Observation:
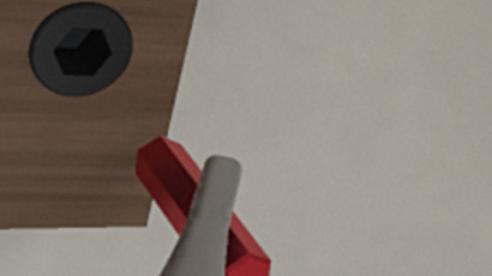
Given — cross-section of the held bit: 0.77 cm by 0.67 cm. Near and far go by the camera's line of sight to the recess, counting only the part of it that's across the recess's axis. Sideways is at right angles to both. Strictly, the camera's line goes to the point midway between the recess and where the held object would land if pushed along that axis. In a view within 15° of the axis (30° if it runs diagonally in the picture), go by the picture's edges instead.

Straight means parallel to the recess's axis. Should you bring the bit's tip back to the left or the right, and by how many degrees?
The right, 3°
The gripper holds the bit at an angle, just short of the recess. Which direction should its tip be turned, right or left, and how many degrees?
Right, 3 degrees
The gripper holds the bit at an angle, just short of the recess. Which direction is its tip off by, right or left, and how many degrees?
Left, 3 degrees
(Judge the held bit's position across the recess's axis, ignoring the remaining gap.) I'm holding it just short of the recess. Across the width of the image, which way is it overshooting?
To the right.
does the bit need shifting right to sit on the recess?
no
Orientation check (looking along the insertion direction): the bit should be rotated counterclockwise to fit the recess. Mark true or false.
True
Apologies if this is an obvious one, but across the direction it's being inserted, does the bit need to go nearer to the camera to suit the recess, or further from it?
nearer
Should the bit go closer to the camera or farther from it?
Closer
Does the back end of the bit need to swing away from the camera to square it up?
No
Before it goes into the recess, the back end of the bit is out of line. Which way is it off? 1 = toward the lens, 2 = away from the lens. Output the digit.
2
